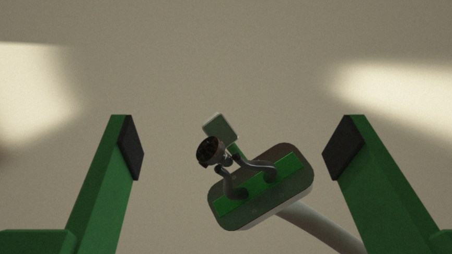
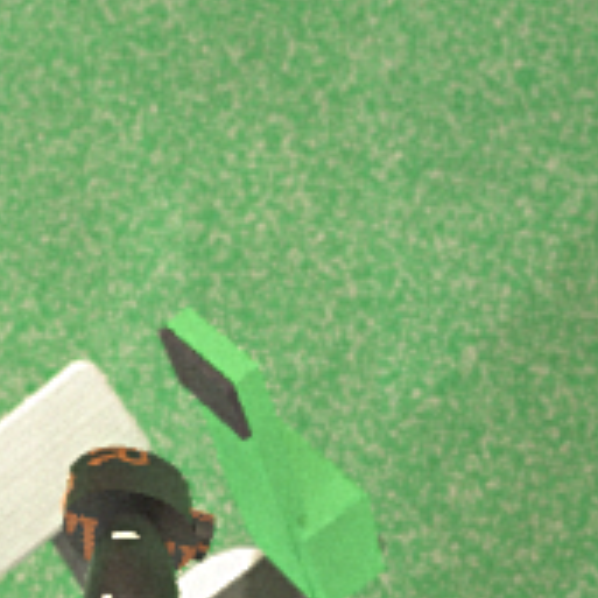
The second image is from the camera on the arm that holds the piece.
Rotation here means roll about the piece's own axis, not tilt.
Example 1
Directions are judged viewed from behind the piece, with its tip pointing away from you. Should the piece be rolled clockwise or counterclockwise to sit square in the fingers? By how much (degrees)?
counterclockwise, 20.0 deg
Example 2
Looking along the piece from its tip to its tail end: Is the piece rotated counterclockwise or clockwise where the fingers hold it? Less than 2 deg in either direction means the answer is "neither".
counterclockwise
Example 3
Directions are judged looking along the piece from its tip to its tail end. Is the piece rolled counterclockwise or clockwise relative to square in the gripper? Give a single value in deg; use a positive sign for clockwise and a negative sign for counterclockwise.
-20.0
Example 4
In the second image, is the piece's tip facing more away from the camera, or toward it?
away
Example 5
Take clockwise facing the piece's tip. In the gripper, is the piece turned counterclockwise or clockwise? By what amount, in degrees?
counterclockwise, 20.0 deg
